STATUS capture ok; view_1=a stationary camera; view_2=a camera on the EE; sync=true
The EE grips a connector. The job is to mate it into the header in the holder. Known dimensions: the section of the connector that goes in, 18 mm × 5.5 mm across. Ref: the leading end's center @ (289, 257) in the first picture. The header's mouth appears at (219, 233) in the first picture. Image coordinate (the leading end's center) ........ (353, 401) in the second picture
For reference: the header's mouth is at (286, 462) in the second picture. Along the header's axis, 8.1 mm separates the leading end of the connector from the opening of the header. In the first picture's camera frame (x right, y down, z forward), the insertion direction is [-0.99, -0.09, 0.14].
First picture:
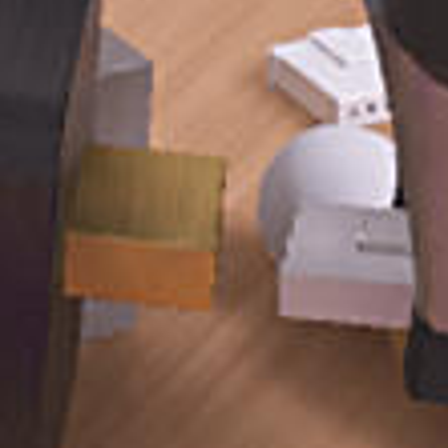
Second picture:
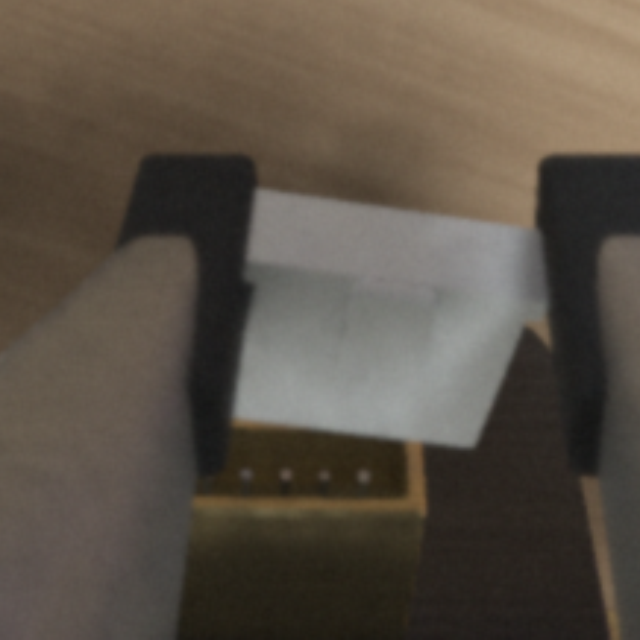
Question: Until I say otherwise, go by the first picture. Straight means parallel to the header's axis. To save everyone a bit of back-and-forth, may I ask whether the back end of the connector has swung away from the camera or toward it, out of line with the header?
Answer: Toward
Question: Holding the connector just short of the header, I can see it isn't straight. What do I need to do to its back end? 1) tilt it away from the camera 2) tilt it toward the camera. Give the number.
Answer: 1
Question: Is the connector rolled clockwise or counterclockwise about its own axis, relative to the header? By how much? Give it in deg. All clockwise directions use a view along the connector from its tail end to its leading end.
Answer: 2.7 degrees clockwise
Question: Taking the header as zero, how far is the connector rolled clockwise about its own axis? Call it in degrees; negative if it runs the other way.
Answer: 2.7
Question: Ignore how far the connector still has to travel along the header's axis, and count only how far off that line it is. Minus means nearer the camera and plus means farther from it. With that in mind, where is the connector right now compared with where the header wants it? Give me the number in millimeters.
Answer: -4.2 mm
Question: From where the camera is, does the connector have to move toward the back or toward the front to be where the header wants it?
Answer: back
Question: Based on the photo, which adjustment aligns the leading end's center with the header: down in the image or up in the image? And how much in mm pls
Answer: 1.7 mm up
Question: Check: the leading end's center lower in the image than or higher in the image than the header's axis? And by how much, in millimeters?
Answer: 1.7 mm lower
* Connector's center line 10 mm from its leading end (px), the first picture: (379, 265)
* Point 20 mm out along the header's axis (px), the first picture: (398, 253)
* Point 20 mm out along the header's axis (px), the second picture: (299, 276)
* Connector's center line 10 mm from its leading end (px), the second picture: (378, 316)
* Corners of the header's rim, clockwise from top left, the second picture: (168, 425), (405, 430), (410, 500), (158, 496)
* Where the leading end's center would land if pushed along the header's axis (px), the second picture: (345, 471)
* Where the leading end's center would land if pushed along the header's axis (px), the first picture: (217, 248)
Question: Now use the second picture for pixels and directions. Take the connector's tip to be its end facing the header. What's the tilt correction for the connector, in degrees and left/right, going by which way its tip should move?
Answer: 6.2° right
